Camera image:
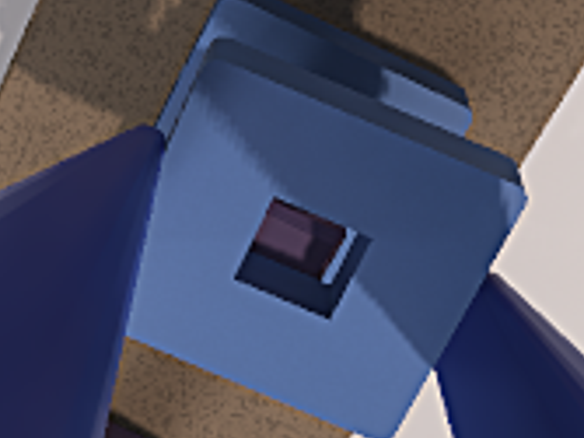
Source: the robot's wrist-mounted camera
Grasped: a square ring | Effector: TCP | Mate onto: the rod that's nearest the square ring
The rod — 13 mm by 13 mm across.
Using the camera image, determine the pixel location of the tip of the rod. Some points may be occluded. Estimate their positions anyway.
(283,258)
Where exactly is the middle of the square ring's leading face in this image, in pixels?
(303,226)
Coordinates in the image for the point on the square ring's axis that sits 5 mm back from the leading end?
(302,253)
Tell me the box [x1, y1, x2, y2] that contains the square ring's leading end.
[101, 30, 523, 407]
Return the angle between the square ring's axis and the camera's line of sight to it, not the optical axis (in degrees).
39 degrees
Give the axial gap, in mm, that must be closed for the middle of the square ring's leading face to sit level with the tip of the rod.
0.3 mm
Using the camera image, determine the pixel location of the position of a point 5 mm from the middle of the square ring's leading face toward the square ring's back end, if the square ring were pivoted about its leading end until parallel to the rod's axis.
(302,253)
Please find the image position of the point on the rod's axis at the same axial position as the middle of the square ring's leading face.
(283,260)
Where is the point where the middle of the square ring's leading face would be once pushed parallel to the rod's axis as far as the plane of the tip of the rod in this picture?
(303,224)
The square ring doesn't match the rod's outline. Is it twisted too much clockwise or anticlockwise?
anticlockwise
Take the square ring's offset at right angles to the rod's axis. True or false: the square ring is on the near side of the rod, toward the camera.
True
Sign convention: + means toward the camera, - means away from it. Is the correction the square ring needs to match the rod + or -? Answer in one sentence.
The correction is -.
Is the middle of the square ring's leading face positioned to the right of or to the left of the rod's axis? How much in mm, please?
right, 2.5 mm
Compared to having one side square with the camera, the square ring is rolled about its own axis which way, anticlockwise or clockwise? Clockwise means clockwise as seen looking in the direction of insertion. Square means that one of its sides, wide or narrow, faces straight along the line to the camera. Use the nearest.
clockwise
